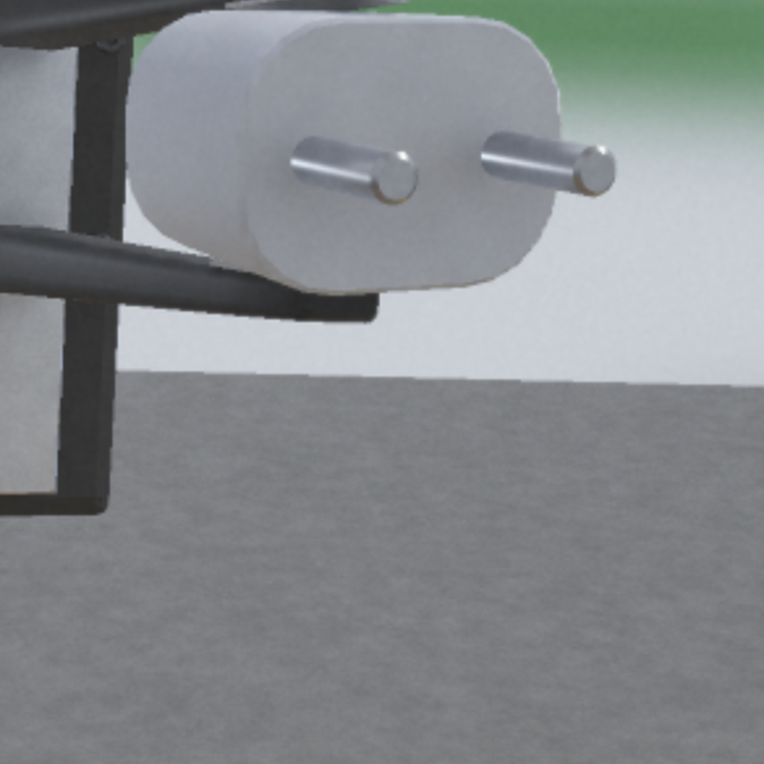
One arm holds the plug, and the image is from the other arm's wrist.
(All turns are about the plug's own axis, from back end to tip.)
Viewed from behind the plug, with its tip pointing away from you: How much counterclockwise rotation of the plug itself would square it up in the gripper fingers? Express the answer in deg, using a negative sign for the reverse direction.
5
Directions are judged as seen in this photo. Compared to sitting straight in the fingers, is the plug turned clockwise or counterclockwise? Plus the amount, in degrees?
Counterclockwise, 5°
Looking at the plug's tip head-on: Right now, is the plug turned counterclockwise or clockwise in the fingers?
Counterclockwise
